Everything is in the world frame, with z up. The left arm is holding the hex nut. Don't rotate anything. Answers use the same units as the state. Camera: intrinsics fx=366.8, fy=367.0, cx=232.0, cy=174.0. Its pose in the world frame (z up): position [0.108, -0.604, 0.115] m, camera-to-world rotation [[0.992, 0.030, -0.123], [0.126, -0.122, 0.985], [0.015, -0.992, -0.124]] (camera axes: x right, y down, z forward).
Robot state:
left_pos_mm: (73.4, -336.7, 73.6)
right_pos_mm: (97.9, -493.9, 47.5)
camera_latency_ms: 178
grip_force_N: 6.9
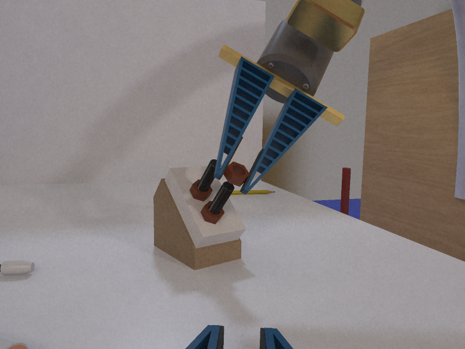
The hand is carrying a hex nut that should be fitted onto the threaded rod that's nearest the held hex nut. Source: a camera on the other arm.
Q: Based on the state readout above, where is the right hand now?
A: (97.9, -493.9, 47.5)

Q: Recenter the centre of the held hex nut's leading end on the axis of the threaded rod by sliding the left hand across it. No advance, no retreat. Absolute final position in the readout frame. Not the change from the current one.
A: (73.3, -336.7, 73.6)

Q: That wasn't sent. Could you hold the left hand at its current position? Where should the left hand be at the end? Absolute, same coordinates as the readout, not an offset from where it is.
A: (73.4, -336.7, 73.6)
